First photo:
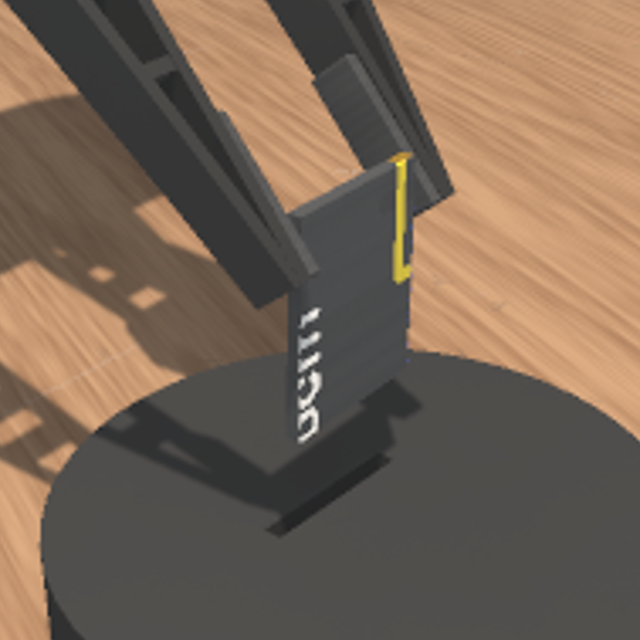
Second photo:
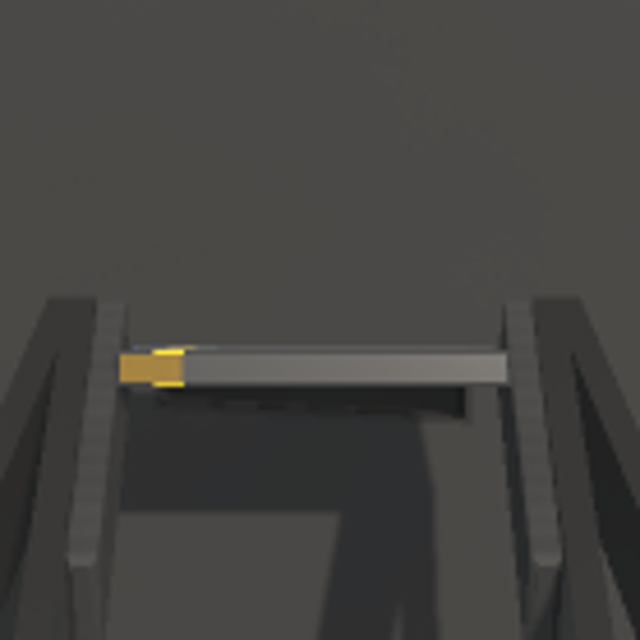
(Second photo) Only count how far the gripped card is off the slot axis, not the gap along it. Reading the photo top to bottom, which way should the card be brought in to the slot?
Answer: Toward the bottom

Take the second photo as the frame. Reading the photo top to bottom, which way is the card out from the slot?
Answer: Toward the top

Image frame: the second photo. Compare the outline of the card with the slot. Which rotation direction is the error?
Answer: Counterclockwise

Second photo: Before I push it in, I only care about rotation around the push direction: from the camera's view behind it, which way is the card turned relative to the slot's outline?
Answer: Counterclockwise
